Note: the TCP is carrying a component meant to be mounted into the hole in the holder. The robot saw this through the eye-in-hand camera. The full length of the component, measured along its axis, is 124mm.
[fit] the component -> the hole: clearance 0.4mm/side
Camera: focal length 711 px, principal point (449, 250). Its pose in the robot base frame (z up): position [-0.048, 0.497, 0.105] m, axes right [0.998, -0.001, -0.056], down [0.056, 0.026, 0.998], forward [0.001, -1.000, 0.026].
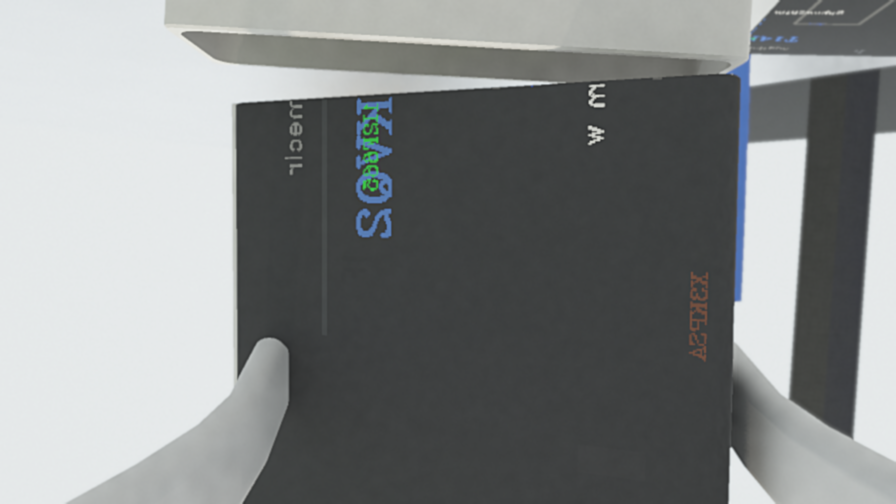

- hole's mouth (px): (455, 62)
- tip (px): (471, 99)
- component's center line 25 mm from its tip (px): (469, 254)
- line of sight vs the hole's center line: 77°
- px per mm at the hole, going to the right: 6.4
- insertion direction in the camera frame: [0.06, -1.00, -0.03]
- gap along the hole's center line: 5.1 mm
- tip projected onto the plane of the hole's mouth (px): (473, 67)
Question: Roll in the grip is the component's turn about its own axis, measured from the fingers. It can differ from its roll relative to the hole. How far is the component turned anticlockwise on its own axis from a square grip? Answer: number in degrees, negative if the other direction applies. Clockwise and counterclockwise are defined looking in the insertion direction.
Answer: +22
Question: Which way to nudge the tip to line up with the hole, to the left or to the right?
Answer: left
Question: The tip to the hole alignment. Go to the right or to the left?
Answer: left
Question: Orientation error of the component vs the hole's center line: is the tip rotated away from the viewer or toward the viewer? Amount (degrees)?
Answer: 1° toward
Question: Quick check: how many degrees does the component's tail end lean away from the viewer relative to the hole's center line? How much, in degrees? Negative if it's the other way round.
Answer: +1
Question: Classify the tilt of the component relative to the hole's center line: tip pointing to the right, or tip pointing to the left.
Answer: left
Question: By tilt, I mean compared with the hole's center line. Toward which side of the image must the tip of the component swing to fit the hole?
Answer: Right
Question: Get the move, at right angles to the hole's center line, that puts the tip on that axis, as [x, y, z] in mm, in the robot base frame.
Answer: [-2.9, 2.6, 0.0]
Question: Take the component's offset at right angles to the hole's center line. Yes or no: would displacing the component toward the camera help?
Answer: Yes
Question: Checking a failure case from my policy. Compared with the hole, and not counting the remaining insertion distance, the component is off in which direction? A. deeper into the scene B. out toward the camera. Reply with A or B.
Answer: A
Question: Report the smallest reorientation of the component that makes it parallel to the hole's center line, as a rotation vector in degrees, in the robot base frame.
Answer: [-1, -3, 0]
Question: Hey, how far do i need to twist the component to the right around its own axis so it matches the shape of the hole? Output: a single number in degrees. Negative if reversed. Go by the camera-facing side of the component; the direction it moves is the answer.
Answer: +21
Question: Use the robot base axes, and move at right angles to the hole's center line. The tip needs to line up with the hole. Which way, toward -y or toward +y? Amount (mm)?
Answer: 2.6 mm +y
